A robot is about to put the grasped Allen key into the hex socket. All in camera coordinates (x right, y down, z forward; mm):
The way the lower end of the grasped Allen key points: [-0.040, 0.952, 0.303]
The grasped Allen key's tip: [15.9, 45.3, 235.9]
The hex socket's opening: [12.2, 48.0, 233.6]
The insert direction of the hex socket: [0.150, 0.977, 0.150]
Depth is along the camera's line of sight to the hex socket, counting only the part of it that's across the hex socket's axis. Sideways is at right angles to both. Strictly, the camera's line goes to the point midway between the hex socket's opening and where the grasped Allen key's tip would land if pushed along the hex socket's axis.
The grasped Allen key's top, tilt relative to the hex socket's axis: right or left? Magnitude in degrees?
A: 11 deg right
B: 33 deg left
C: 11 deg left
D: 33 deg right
A
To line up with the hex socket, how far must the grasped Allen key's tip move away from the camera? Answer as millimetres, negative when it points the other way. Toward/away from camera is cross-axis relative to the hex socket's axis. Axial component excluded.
-2.7
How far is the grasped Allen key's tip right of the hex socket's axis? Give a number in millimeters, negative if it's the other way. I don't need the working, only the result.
3.9
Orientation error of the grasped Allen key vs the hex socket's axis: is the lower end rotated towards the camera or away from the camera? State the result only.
Away
